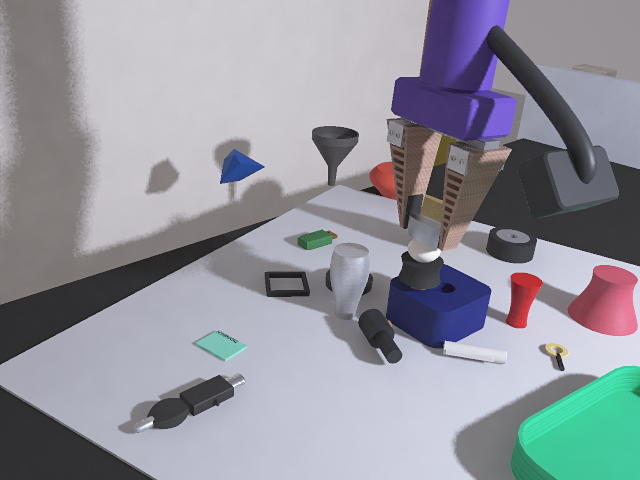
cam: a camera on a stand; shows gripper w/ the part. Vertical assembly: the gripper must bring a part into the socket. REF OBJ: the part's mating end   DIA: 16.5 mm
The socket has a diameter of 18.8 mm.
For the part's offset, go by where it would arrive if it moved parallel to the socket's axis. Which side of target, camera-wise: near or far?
Near.
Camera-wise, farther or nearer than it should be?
Nearer
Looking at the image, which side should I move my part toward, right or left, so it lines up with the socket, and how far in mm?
Right, 20.8 mm
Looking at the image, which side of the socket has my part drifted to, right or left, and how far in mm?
Left, 20.8 mm
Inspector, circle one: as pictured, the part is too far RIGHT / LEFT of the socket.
Left
